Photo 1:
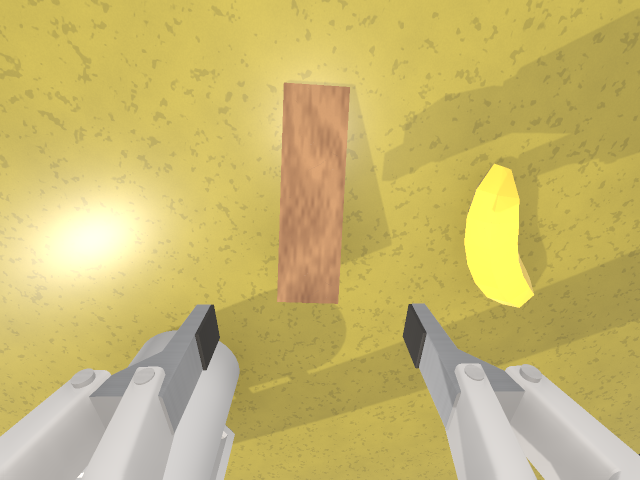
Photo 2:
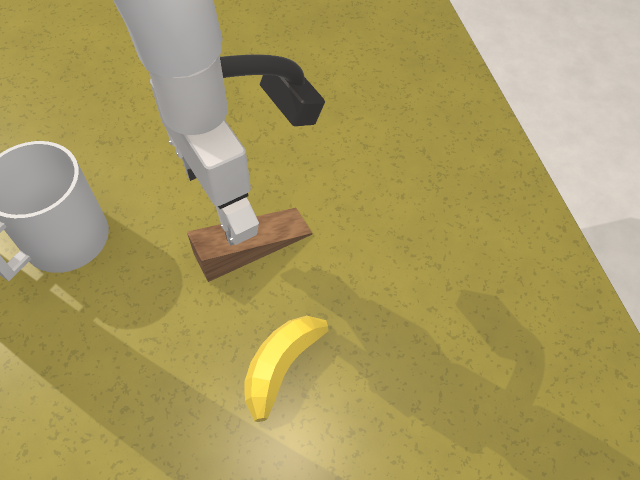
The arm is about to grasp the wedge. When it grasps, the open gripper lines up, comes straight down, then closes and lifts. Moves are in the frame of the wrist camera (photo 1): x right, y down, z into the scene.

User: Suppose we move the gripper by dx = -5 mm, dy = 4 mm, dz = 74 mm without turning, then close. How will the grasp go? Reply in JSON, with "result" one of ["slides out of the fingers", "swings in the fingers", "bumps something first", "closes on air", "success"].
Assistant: {"result": "slides out of the fingers"}

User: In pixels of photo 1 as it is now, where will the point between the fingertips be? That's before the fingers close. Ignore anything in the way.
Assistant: (308, 293)

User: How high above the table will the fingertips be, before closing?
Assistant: 22 mm

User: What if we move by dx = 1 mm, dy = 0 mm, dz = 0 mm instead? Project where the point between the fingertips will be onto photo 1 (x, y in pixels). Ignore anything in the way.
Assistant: (315, 320)

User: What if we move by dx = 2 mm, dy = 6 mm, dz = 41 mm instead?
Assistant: (318, 309)
